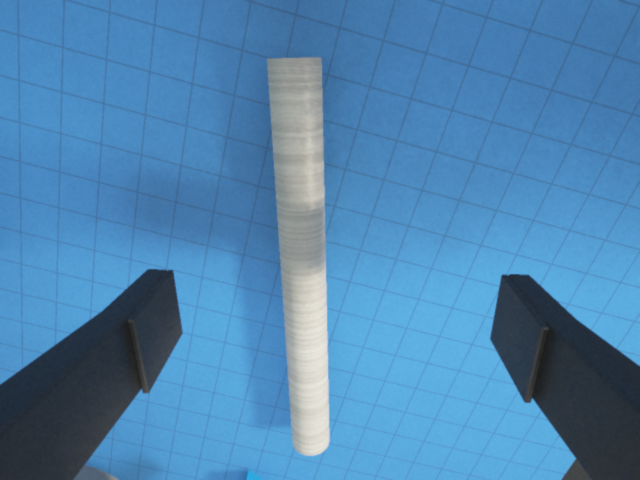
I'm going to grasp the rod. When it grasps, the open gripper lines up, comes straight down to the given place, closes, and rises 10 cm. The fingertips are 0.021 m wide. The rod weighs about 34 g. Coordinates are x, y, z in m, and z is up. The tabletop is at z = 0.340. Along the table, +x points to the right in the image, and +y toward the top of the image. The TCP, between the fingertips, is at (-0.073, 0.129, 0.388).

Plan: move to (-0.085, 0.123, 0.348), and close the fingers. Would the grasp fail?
No

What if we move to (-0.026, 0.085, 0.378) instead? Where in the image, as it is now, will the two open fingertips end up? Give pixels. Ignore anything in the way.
(338, 397) and (604, 403)

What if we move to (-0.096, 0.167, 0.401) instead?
(42, 186) and (436, 189)
